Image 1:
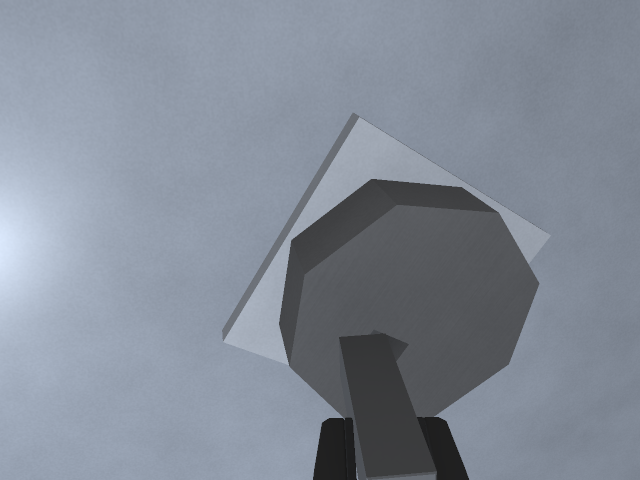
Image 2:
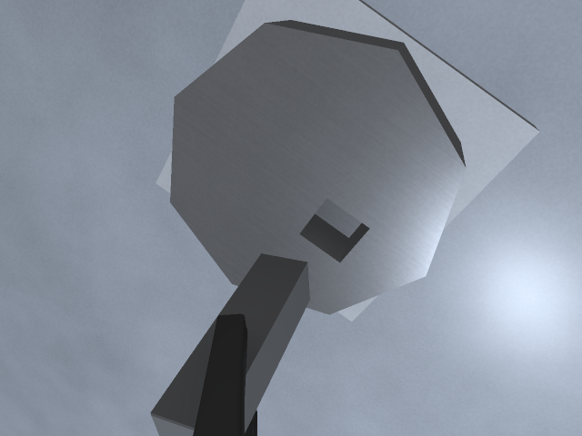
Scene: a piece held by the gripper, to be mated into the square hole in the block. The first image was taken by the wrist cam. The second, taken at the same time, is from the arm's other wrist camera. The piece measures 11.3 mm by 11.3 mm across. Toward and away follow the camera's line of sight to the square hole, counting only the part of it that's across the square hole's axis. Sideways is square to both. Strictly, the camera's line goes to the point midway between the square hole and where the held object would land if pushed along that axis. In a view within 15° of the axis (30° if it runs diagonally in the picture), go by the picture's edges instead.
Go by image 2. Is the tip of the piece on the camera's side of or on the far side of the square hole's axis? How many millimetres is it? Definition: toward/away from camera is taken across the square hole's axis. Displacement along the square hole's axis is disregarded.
Far side, 10.7 mm
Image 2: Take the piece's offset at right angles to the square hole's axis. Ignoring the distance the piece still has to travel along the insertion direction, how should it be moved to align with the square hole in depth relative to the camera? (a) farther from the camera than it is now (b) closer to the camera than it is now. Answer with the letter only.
b
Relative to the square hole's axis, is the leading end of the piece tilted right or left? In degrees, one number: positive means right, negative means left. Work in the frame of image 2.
+1.9
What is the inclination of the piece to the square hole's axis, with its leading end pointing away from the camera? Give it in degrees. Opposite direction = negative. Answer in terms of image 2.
-9.8
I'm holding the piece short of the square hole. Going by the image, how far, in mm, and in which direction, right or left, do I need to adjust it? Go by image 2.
5.4 mm, right
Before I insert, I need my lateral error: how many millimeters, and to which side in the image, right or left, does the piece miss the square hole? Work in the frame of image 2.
5.4 mm, left
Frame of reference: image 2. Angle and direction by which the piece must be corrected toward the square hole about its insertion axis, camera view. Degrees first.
33.5° clockwise
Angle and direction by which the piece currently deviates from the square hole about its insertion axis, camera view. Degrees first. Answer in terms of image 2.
33.5° counterclockwise
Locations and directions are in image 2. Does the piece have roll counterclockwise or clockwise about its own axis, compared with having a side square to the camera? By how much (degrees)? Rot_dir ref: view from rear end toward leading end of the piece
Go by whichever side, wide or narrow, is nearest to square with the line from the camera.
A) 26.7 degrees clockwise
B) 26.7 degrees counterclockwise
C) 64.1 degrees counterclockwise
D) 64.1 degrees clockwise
B
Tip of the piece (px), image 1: (362, 354)
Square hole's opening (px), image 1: (379, 354)
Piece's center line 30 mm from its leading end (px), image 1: (386, 444)
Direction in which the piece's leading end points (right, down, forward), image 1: [-0.07, -0.34, 0.94]
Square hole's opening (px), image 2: (333, 231)
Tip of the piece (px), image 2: (286, 276)
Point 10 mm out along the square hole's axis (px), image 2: (325, 251)
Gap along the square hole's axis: 10.0 mm
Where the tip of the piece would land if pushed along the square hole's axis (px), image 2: (297, 255)
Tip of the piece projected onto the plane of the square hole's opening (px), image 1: (351, 331)
